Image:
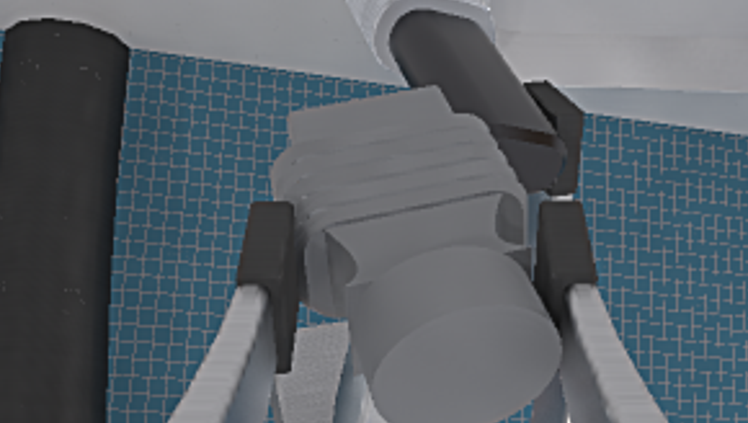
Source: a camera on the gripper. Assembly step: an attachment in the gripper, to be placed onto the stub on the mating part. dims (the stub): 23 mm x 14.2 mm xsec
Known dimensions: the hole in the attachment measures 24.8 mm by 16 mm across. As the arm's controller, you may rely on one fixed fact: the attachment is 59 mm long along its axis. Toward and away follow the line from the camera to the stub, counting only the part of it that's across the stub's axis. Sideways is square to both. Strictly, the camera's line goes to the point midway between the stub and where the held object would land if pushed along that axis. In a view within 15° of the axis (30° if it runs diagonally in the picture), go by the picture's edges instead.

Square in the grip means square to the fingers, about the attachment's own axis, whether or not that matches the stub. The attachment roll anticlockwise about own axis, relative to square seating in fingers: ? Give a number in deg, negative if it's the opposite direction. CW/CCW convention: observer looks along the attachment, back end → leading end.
+3
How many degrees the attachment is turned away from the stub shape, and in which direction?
24° counterclockwise
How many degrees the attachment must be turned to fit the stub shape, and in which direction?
24° clockwise
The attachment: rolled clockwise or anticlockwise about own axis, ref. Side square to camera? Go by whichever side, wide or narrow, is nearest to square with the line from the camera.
clockwise
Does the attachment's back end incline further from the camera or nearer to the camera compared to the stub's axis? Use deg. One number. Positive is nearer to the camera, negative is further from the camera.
-1
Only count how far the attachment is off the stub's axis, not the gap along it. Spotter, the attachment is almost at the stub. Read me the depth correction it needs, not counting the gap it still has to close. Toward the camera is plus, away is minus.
-21.0 mm
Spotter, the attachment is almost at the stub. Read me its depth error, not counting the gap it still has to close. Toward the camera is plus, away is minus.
+21.0 mm
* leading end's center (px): (367, 142)
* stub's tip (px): (515, 165)
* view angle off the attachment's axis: 35°
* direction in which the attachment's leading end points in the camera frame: [-0.27, -0.60, 0.76]
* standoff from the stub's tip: 0.3 mm
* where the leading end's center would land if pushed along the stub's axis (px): (366, 141)
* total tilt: 1°
